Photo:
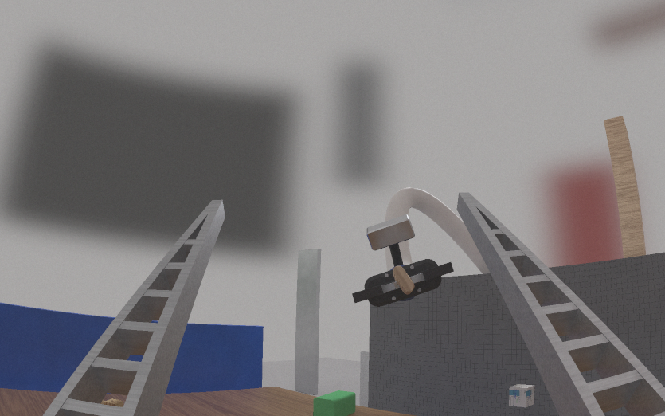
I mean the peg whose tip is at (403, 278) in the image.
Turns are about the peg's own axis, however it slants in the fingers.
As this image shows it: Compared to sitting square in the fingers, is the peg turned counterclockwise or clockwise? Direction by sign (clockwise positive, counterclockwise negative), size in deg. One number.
-17
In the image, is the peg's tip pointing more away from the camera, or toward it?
Toward
